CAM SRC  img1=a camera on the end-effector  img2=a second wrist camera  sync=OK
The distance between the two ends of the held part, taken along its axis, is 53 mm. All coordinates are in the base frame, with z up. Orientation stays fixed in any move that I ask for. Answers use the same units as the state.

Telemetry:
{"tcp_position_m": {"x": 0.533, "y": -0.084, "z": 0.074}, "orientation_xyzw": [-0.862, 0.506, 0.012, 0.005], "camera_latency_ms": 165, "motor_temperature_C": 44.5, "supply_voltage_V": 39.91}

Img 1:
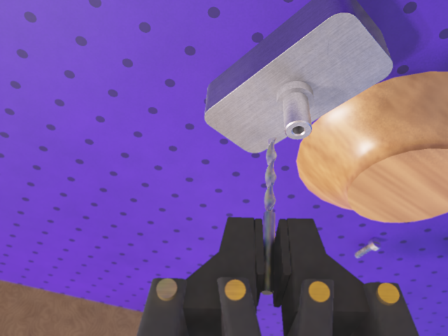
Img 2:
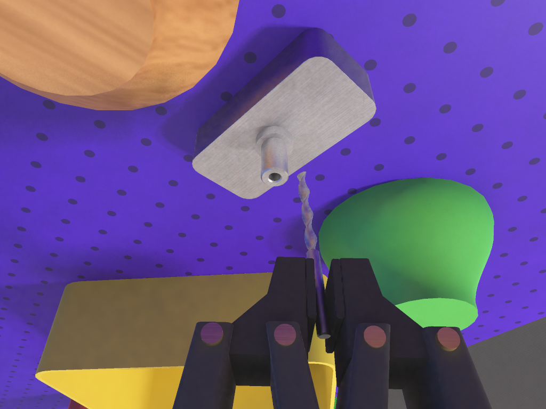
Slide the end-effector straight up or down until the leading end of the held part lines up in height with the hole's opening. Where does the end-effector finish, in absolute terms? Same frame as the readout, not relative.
{"x": 0.533, "y": -0.084, "z": 0.073}

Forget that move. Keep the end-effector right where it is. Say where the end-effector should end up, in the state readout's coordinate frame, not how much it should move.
{"x": 0.533, "y": -0.084, "z": 0.074}
